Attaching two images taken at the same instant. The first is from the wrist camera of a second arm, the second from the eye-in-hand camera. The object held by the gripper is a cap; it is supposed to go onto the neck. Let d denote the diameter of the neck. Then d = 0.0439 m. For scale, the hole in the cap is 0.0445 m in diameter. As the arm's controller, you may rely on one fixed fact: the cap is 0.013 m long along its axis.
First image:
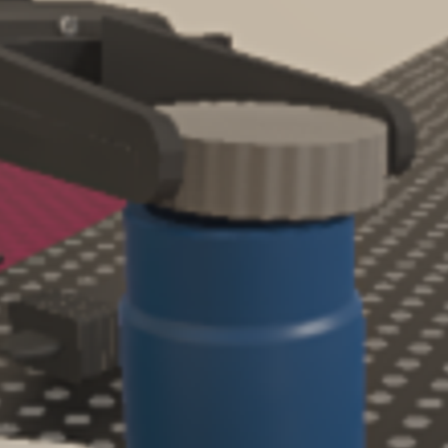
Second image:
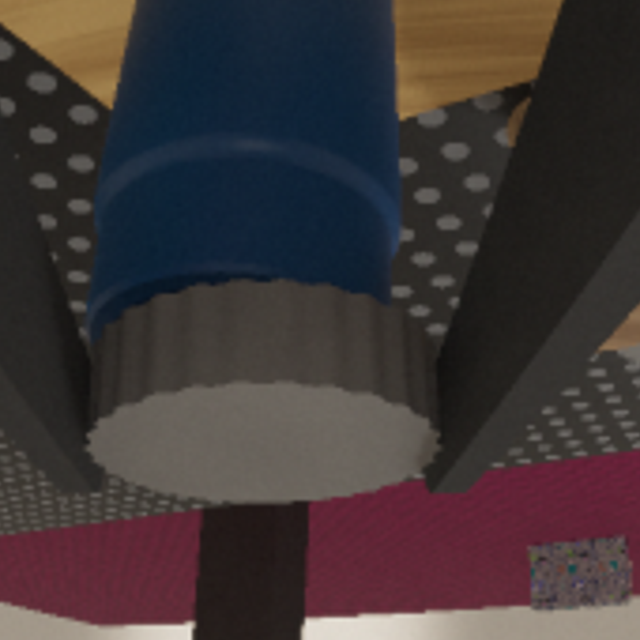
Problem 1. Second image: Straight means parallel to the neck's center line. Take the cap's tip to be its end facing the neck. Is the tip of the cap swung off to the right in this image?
No.
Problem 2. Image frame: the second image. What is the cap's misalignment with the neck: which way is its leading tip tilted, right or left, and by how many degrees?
Left, 3.3 degrees
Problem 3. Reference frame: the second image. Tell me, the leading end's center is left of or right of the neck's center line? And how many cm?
right, 0.39 cm
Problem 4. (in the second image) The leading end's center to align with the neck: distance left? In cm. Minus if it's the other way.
+0.39
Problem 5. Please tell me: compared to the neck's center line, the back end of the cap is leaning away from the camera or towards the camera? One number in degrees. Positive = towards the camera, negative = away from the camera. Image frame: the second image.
0.0
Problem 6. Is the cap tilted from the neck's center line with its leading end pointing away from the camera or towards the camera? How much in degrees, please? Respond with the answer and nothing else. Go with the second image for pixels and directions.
0.0 degrees
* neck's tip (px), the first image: x=238, y=203
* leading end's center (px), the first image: x=257, y=190
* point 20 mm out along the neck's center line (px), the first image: x=236, y=100
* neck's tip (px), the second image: x=237, y=348
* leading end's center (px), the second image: x=263, y=366
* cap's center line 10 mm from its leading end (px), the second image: x=263, y=432
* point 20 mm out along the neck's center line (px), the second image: x=227, y=482
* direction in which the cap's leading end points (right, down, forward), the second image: [0.00, -0.96, 0.29]
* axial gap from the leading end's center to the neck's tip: 0.22 cm
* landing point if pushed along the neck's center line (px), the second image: x=264, y=352
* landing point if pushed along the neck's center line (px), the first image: x=257, y=201
